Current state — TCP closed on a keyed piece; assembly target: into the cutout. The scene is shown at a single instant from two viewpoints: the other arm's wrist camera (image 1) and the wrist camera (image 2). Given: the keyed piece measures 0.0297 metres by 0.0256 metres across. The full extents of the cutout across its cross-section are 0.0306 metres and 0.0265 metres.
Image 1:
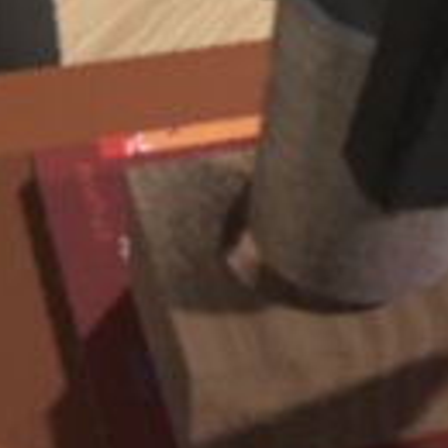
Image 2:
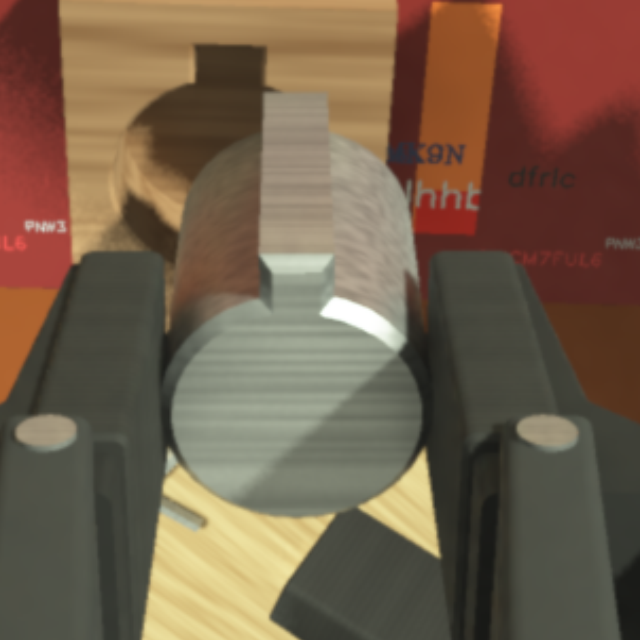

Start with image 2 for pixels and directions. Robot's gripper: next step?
Tilt the keyed piece's back end 3 deg away from the camera, pivoting on its leading end. Roll it 2 deg clockwise, as seen from its back end. Shift the keyed piece 8.0 mm left. Then guide it straight in.
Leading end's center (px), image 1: [350, 231]
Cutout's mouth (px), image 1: [324, 236]
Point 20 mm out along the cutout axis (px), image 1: [338, 117]
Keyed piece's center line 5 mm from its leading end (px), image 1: [357, 201]
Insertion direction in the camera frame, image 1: [-0.07, 0.63, 0.78]
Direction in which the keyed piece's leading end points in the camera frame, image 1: [-0.12, 0.64, 0.76]
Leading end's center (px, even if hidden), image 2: [295, 226]
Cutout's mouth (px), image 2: [226, 184]
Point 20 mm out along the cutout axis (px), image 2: [220, 281]
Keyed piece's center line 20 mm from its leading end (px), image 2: [296, 323]
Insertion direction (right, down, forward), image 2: [0.00, -0.57, 0.82]
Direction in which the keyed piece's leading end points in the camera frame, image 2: [0.00, -0.53, 0.85]
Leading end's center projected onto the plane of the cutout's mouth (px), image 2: [295, 186]
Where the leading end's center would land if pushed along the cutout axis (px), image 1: [344, 280]

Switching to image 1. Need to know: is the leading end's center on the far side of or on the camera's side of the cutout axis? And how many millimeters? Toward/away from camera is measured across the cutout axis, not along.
7.4 mm to the camera's side
